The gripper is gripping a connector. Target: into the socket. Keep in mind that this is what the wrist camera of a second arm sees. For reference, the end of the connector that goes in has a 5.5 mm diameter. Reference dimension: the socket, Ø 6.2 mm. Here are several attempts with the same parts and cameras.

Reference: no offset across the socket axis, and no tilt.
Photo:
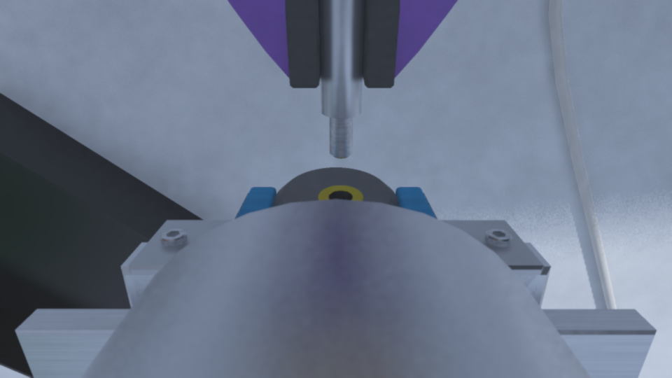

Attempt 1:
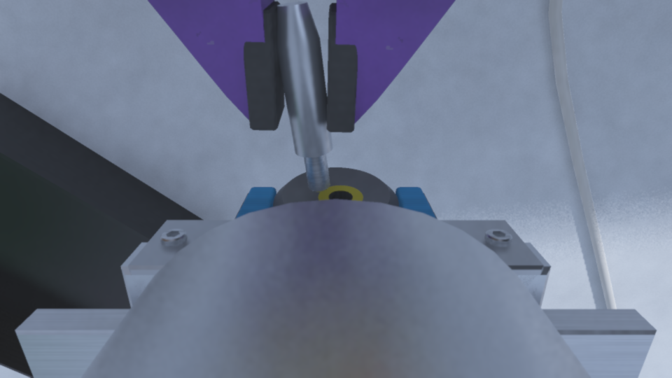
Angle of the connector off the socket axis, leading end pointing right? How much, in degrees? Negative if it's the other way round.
6.1
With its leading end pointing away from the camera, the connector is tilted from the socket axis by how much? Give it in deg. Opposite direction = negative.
-0.6
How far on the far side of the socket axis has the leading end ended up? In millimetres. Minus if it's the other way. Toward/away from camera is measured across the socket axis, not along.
0.3
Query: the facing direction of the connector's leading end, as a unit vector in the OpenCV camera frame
[0.11, 0.85, 0.51]

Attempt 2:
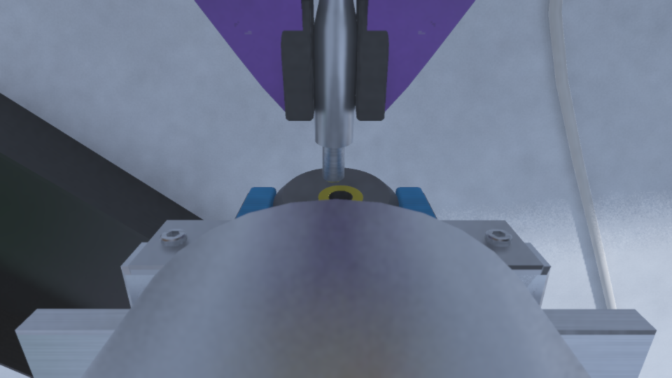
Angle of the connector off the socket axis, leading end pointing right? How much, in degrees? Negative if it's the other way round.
-1.0
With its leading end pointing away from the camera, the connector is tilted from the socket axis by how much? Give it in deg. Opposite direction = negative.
2.0
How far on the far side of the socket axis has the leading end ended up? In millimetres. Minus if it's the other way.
1.4
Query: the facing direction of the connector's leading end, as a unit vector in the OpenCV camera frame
[-0.02, 0.84, 0.55]

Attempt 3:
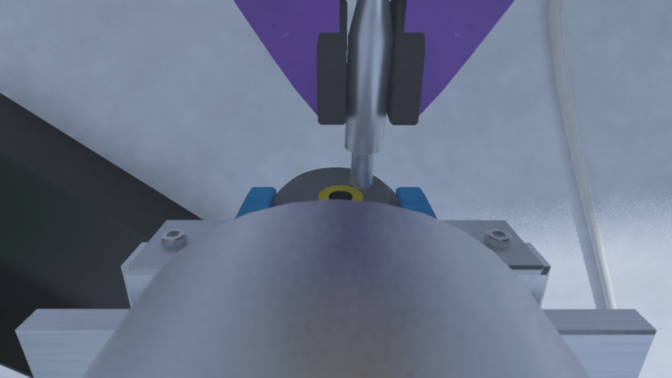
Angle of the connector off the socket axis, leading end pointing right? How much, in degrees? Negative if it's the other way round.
-1.4
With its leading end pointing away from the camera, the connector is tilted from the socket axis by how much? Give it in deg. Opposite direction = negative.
1.4
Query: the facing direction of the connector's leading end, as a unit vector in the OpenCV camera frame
[-0.02, 0.84, 0.54]

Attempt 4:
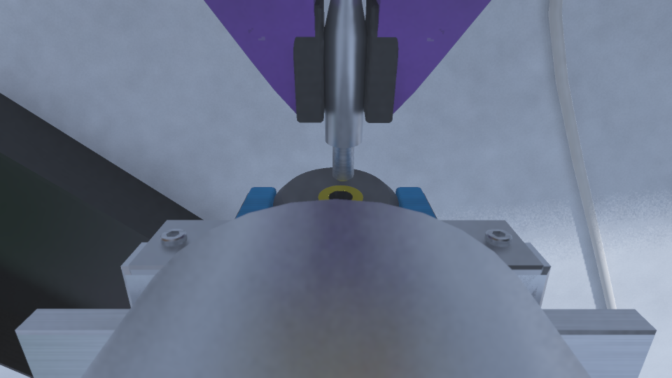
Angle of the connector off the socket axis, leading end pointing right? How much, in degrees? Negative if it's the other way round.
-0.3
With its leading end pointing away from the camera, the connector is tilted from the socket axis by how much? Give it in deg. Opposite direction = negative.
2.7
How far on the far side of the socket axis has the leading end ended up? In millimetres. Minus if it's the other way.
4.0
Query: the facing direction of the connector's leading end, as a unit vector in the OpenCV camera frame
[0.00, 0.83, 0.56]

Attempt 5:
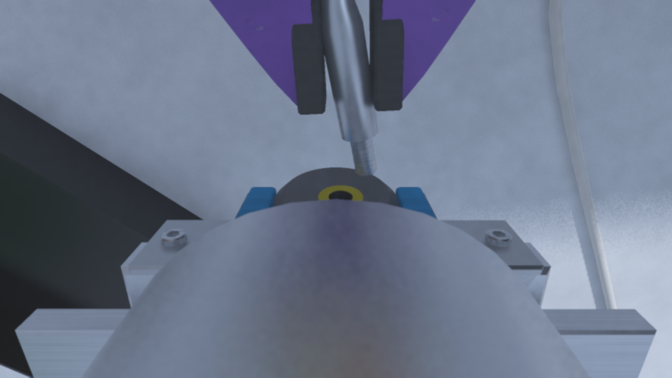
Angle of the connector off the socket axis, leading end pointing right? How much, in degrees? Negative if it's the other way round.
10.9
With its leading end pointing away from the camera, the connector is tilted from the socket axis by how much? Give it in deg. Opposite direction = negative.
0.6
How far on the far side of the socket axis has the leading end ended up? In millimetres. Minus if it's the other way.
3.2
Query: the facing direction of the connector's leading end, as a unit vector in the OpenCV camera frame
[0.19, 0.84, 0.51]

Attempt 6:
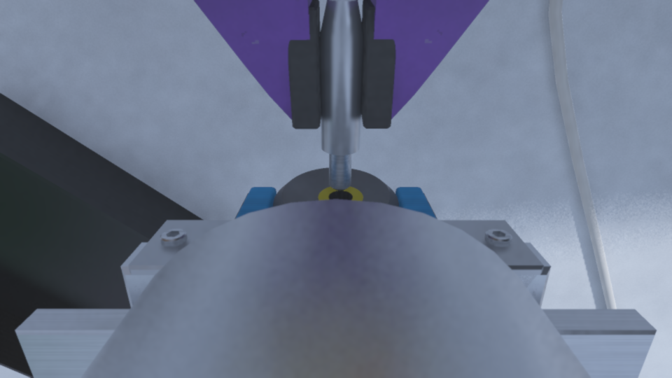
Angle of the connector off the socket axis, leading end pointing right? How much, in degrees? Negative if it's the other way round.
-0.3
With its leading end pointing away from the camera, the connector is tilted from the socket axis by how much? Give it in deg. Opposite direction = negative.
0.1
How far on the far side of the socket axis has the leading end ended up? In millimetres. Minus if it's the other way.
0.1
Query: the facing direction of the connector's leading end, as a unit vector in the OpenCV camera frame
[-0.01, 0.85, 0.52]

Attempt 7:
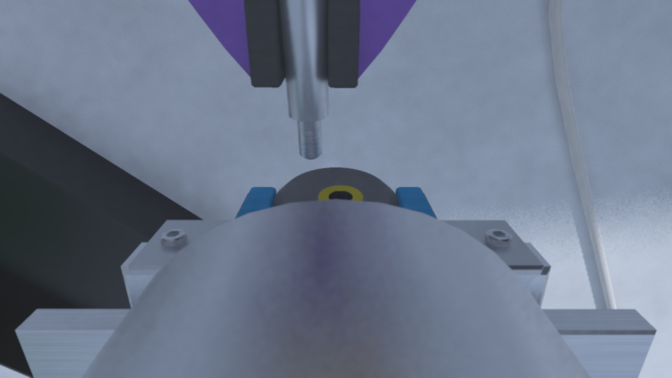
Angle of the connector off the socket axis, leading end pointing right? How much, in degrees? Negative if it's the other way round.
0.5
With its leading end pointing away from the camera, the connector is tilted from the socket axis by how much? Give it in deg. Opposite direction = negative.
4.4
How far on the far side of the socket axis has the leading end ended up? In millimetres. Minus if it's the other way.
0.0
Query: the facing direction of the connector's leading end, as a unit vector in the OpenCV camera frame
[0.01, 0.81, 0.58]
